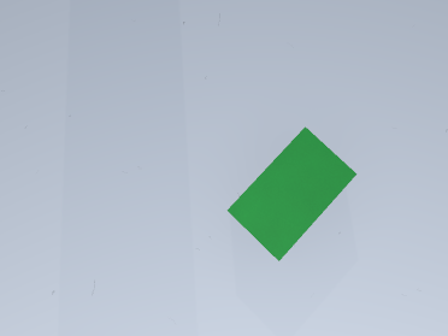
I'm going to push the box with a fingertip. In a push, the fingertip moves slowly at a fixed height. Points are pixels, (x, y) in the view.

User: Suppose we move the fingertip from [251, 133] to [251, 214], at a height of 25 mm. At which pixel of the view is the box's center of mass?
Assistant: [289, 192]

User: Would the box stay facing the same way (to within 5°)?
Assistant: No.
